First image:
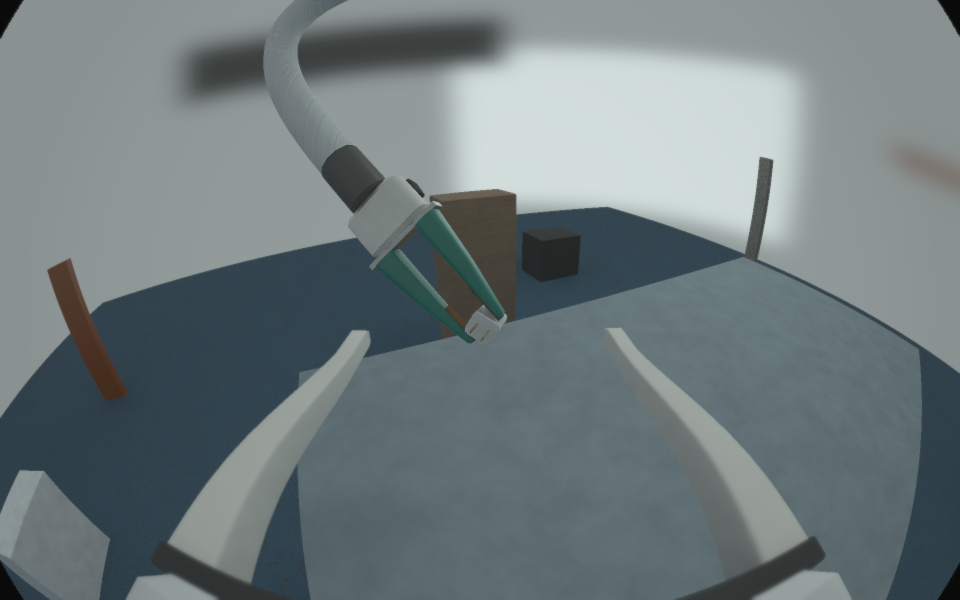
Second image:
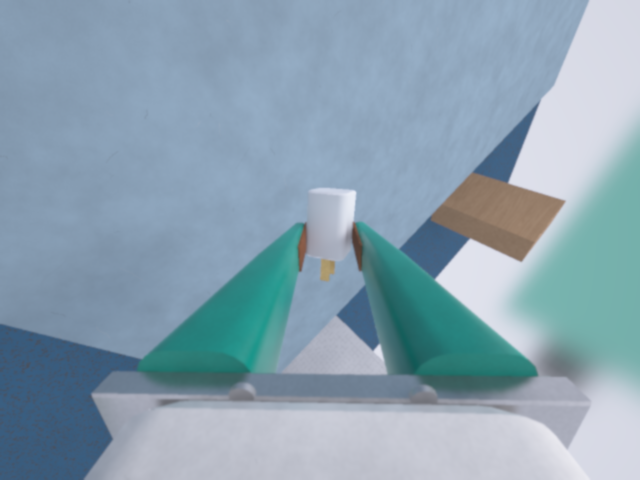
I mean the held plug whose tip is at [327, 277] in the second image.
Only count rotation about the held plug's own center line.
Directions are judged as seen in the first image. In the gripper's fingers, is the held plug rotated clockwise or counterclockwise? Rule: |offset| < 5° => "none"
Counterclockwise
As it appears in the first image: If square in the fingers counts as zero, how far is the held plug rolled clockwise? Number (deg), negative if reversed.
-17
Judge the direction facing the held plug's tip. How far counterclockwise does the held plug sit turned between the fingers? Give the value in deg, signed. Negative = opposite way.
17
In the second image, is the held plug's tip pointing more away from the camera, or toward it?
Away
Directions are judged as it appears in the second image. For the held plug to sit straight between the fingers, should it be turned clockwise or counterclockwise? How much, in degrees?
17° counterclockwise
